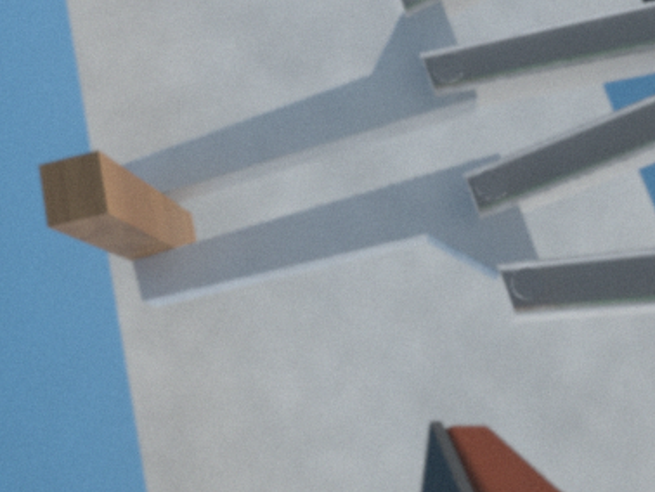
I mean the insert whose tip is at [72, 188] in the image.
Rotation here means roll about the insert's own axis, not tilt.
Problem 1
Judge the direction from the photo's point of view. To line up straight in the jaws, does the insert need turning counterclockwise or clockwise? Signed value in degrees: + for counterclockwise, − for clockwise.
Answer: 4
